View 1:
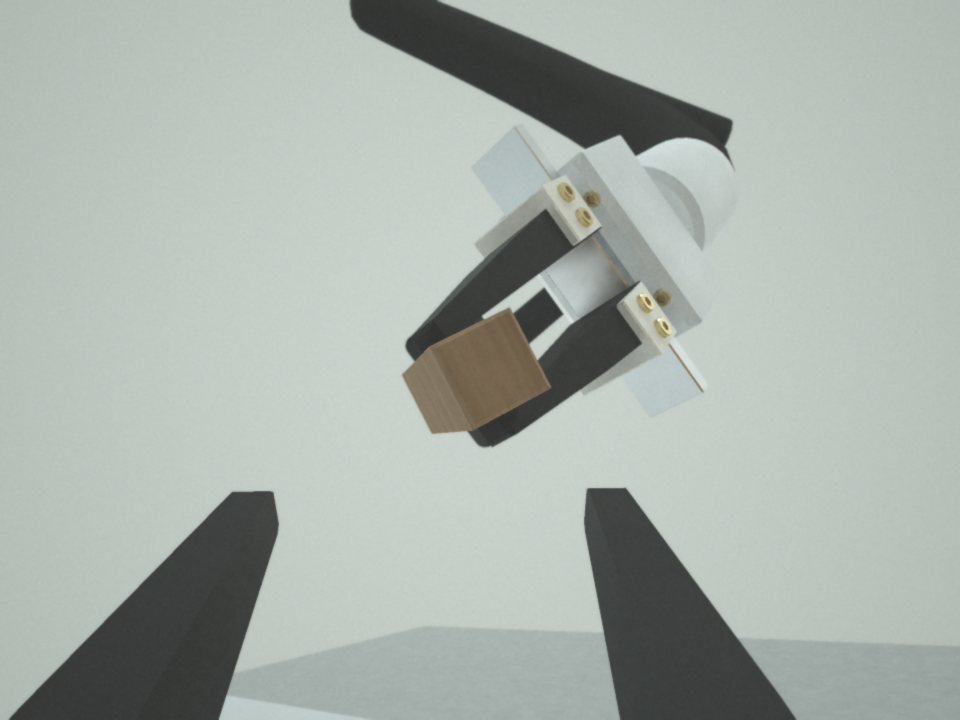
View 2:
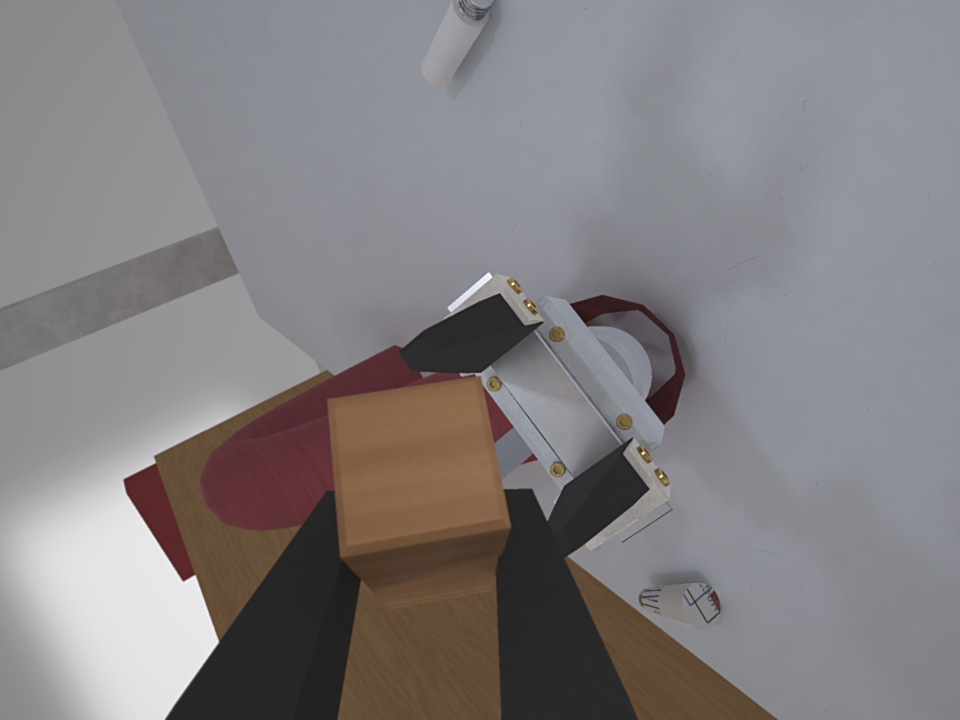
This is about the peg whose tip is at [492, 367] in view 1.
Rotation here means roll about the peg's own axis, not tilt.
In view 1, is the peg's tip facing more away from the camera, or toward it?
Toward
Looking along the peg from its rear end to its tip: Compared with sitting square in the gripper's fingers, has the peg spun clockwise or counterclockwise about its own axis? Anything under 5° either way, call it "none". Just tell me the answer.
Counterclockwise
